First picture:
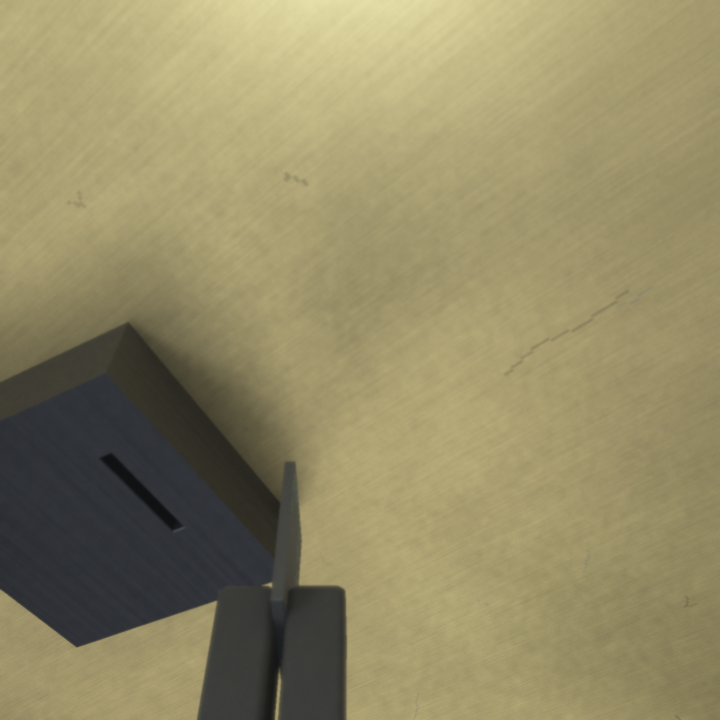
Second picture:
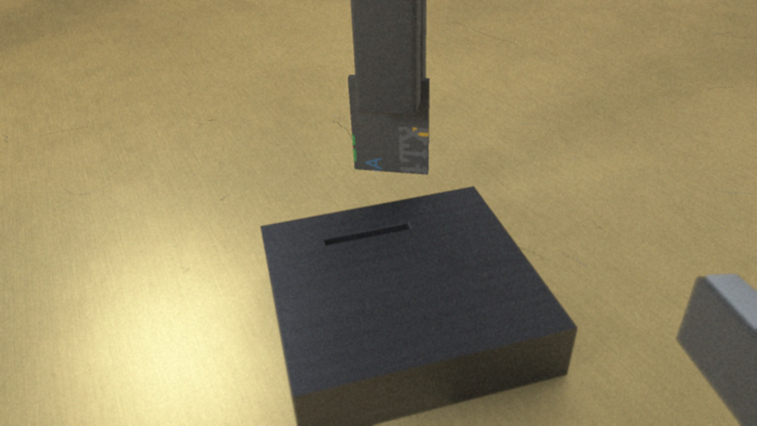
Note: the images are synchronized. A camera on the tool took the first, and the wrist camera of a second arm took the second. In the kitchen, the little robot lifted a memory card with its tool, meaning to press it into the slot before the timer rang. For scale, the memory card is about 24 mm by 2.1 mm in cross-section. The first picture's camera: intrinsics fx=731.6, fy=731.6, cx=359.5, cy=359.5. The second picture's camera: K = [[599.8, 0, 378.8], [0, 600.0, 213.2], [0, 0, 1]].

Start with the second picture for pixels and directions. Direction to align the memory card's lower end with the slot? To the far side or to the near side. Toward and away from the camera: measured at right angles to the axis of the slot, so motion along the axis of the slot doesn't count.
Near side
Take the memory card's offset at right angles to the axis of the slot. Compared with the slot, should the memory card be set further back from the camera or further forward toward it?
Further forward
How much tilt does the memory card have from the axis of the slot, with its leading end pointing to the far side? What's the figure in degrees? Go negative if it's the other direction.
0
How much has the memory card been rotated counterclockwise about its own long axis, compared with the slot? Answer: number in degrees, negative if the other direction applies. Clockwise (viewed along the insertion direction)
-27
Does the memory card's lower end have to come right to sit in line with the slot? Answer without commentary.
No
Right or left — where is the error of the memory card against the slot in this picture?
Right
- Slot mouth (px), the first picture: (143, 494)
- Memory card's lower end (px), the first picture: (293, 502)
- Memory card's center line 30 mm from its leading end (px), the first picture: (282, 631)
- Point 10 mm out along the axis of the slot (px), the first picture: (132, 532)
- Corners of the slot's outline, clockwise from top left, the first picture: (99, 458), (111, 453), (184, 527), (172, 531)
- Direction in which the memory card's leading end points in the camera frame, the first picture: [-0.01, -0.60, 0.80]
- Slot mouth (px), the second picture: (367, 233)
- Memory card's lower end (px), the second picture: (391, 170)
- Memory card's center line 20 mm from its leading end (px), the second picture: (389, 114)
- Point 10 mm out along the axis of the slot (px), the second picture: (366, 205)
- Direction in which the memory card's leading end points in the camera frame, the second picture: [0.04, 0.81, 0.59]
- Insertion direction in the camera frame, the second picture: [0.04, 0.81, 0.59]
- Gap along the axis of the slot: 1.7 mm
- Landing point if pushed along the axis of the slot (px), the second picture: (391, 175)
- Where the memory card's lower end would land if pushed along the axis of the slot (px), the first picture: (294, 496)
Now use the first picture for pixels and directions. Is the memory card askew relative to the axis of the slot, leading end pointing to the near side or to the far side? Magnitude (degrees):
0°
